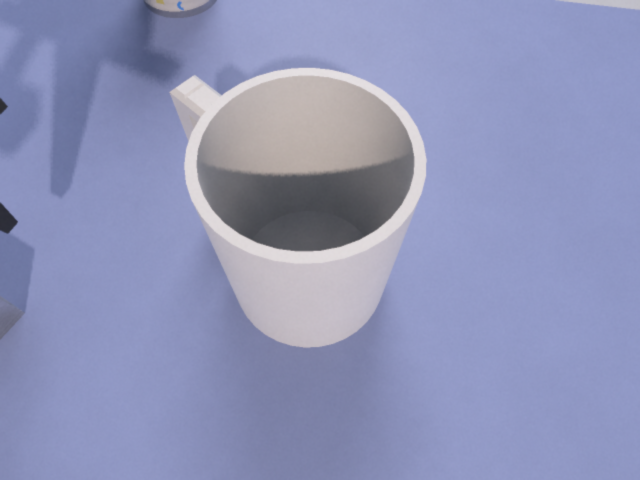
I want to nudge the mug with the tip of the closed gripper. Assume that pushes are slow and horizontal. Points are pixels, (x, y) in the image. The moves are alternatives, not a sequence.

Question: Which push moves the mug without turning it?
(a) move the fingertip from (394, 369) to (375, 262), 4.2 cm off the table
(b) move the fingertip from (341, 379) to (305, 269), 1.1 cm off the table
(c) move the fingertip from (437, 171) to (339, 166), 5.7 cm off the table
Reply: (b)

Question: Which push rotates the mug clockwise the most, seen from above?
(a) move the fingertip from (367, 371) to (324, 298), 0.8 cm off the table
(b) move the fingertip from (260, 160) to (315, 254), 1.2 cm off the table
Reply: (b)

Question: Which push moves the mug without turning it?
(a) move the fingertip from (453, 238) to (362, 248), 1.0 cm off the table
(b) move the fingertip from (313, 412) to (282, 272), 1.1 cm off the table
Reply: (a)
